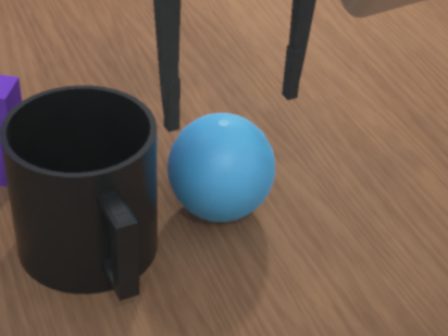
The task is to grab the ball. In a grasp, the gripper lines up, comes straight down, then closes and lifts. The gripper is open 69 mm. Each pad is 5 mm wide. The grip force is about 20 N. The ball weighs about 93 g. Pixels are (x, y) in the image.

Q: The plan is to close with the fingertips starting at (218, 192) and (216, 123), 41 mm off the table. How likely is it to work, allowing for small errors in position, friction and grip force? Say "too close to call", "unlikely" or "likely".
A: likely
